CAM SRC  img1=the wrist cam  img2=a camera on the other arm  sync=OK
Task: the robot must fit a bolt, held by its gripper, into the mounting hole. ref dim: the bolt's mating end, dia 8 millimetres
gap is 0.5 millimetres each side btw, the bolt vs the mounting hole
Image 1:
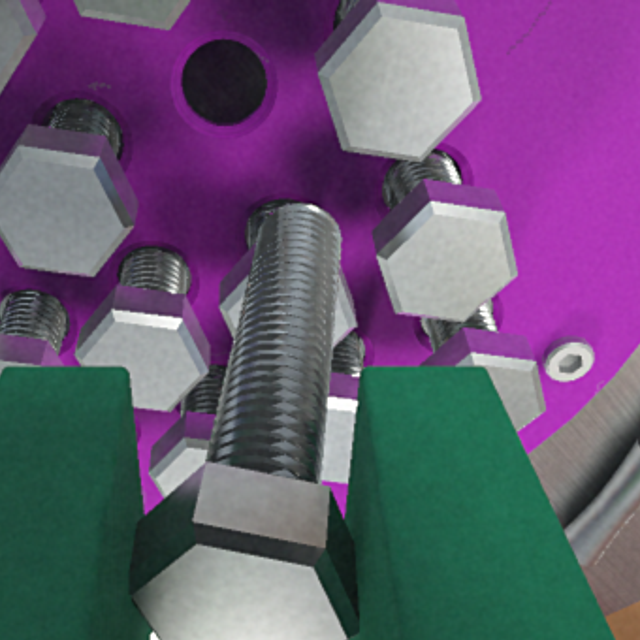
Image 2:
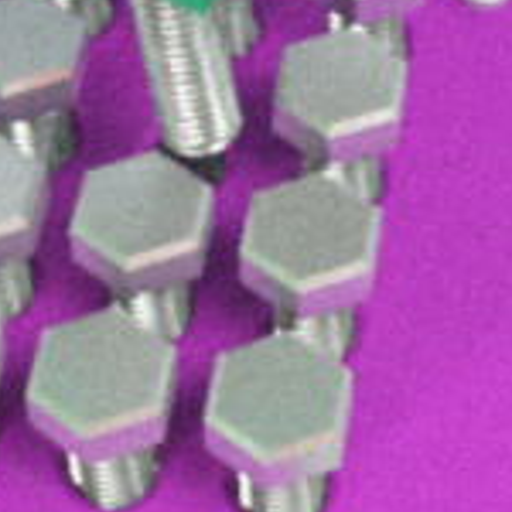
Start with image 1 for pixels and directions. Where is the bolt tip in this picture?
(299, 240)

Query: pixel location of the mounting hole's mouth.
(223, 86)

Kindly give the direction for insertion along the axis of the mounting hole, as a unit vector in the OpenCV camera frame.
[0.00, -0.67, 0.74]

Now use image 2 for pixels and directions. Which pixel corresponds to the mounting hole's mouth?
(184, 158)

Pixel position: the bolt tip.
(200, 126)

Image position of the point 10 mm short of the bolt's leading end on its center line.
(185, 57)

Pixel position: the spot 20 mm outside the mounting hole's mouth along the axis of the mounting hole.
(176, 39)

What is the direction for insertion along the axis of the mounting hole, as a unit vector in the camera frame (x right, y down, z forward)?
[0.00, 0.65, 0.76]

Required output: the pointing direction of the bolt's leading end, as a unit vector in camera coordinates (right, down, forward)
[0.11, 0.70, 0.71]

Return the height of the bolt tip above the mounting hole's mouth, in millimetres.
18.7

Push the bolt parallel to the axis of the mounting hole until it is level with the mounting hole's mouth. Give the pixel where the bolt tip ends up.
(207, 236)

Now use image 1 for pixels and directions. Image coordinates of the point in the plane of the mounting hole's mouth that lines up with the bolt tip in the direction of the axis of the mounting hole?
(292, 155)

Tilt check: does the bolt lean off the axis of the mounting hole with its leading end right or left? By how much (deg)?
7° right

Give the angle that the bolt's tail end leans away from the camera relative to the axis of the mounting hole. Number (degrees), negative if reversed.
0

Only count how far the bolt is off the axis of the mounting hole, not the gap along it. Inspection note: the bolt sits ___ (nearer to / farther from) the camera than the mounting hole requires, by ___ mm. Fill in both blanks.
Farther from, 7.6 mm
